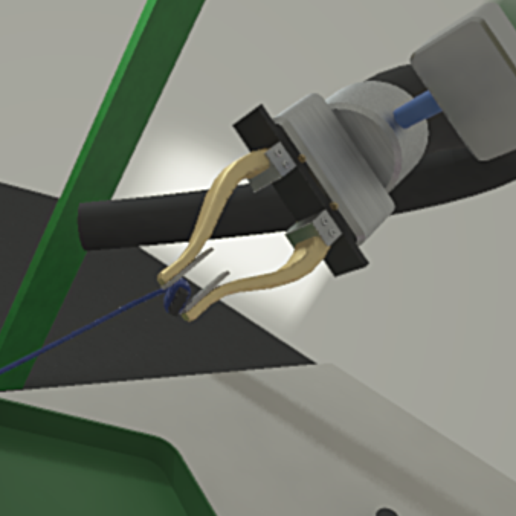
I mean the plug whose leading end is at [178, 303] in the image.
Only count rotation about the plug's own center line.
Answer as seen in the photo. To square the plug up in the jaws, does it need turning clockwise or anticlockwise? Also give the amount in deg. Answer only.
30 degrees clockwise
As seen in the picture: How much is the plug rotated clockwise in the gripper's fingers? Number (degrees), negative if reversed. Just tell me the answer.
-30
